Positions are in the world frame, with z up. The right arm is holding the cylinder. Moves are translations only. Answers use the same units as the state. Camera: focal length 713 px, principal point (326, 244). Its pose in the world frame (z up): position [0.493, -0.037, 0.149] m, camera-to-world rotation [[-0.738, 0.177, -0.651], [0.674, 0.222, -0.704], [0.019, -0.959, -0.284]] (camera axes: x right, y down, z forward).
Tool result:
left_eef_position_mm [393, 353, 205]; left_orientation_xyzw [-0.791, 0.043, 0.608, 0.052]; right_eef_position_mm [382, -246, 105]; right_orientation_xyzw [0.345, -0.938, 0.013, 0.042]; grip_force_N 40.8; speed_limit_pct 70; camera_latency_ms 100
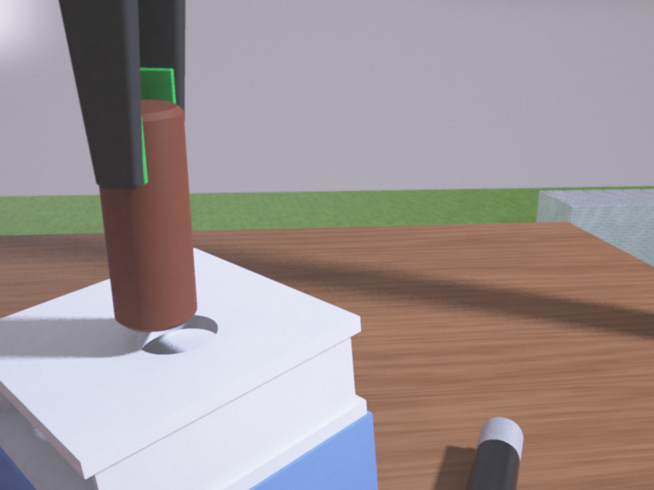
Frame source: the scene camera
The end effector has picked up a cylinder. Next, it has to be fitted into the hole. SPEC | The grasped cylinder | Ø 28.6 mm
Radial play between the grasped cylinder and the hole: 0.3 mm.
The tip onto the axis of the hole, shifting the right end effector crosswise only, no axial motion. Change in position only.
[-5, 3, 1]
